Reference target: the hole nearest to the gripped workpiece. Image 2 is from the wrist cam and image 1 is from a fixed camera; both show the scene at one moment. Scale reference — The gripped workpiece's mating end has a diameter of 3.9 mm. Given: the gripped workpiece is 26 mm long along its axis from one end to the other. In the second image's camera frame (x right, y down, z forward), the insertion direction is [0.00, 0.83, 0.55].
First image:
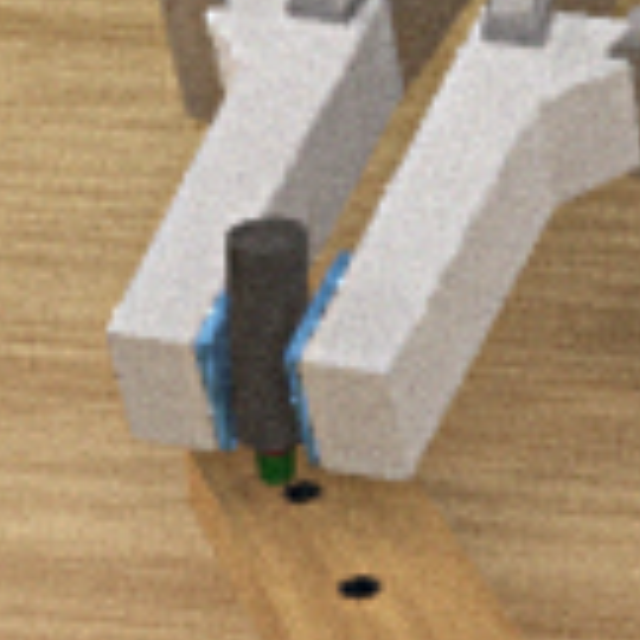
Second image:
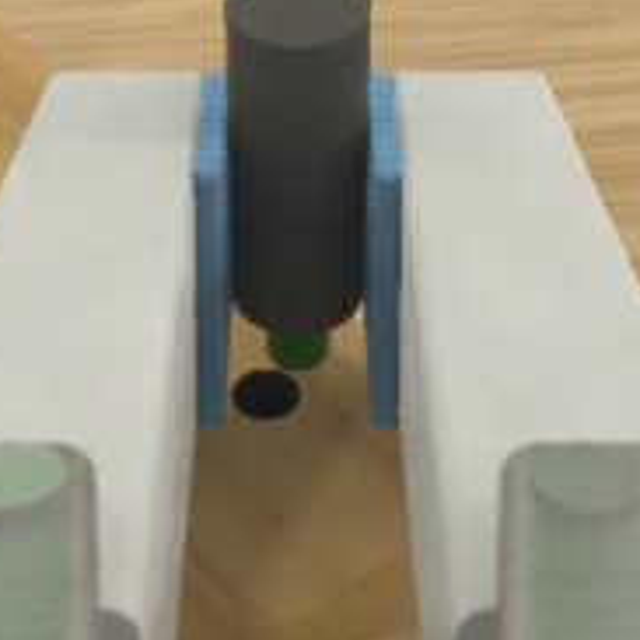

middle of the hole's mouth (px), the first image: (301, 492)
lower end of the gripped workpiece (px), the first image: (276, 475)
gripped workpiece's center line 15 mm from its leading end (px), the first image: (270, 340)
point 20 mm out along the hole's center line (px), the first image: (294, 312)
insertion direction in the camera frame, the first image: [-0.01, 0.94, 0.34]
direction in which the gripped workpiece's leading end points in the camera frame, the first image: [-0.01, 0.94, 0.34]
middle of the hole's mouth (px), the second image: (265, 394)
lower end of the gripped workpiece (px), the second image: (297, 349)
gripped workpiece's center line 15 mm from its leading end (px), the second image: (297, 162)
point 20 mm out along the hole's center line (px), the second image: (262, 143)
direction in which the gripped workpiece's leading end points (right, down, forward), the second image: [0.00, 0.83, 0.55]
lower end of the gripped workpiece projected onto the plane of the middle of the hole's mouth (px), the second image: (297, 376)
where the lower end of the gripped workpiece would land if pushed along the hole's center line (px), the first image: (277, 496)

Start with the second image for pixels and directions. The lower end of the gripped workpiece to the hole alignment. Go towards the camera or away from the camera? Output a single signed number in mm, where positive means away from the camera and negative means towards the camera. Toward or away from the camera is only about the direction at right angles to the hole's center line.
-1.5

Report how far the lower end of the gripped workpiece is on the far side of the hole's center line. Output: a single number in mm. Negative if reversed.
1.5

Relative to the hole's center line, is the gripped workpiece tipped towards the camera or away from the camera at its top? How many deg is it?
0°
